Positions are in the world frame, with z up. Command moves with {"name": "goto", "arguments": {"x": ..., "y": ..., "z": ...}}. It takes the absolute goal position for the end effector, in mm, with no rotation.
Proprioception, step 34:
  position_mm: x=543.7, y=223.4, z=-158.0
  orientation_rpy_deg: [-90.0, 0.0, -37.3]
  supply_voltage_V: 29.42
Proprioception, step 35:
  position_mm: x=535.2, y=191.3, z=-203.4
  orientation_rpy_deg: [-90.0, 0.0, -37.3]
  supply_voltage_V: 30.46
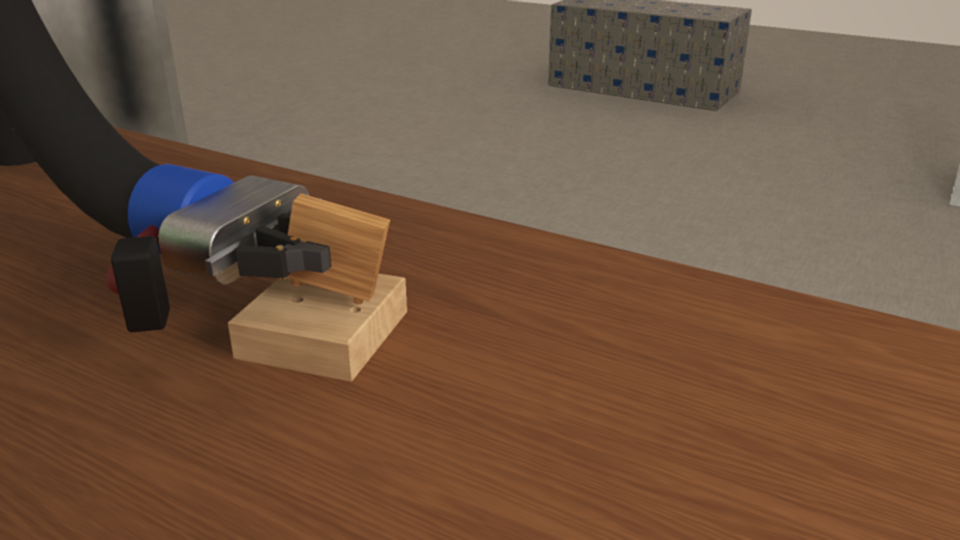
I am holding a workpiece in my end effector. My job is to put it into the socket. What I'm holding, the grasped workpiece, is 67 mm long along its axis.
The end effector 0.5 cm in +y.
{"name": "goto", "arguments": {"x": 535.2, "y": 196.3, "z": -203.4}}
